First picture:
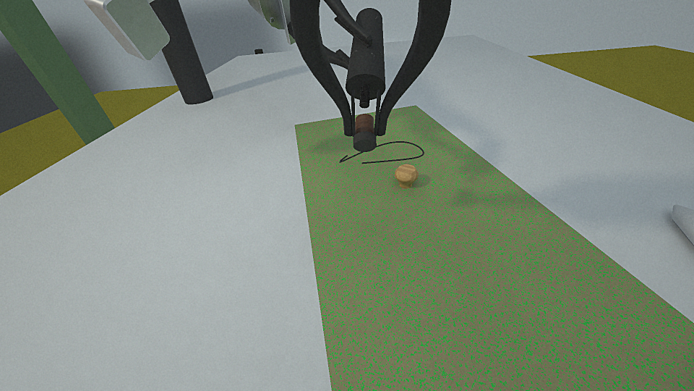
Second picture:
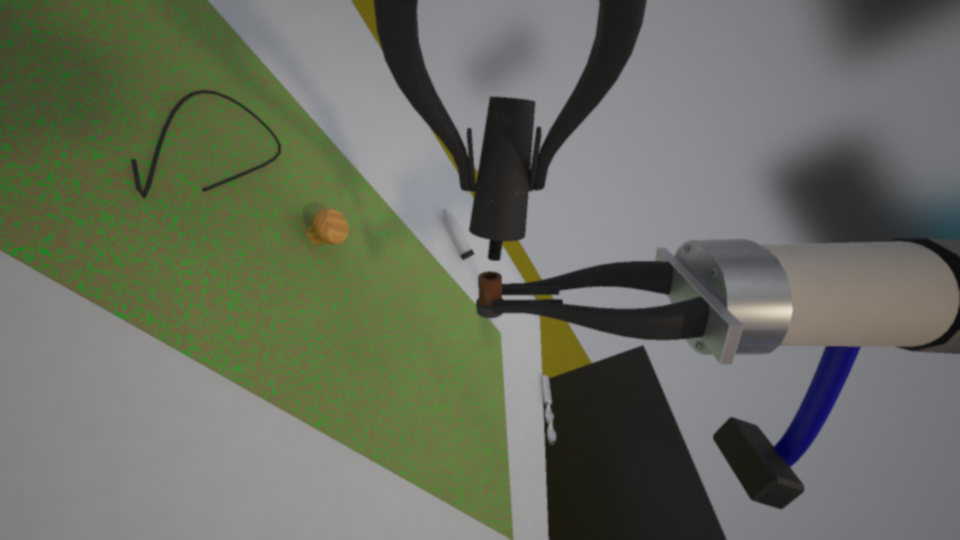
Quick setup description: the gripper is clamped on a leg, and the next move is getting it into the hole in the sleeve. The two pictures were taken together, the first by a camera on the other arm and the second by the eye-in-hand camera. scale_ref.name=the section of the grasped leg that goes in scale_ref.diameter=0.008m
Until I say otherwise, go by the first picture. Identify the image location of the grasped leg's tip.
(364, 105)
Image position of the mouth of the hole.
(364, 119)
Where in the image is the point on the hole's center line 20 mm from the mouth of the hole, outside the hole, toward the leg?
(364, 98)
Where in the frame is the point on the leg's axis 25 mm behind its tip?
(365, 78)
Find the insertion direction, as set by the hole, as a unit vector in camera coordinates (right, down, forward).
[-0.01, 0.93, -0.37]
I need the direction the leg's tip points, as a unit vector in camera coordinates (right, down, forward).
[-0.07, 0.96, -0.27]
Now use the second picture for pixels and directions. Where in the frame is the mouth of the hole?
(489, 276)
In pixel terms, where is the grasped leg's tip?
(493, 258)
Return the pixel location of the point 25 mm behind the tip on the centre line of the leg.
(498, 216)
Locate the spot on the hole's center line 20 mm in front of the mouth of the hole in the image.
(489, 244)
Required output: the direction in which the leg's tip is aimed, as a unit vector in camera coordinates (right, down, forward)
[-0.09, 0.92, 0.38]
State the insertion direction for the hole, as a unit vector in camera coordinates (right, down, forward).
[0.02, 0.91, 0.42]
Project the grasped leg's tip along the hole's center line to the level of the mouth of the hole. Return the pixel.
(494, 276)
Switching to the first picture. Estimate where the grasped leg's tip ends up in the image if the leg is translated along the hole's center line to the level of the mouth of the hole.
(364, 117)
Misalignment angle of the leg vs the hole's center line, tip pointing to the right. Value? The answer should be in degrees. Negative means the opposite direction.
-3
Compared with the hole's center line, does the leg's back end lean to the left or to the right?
Right
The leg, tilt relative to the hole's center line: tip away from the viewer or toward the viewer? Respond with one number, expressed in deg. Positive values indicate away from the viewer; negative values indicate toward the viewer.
6
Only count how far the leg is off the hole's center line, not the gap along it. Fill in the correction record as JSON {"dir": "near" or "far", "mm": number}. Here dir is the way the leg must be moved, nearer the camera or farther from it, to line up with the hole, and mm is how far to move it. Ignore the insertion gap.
{"dir": "far", "mm": 2.4}
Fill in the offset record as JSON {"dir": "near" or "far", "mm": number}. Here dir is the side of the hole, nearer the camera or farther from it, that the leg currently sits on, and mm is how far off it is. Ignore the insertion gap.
{"dir": "near", "mm": 2.4}
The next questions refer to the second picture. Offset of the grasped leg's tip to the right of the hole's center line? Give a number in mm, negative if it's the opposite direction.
2.4
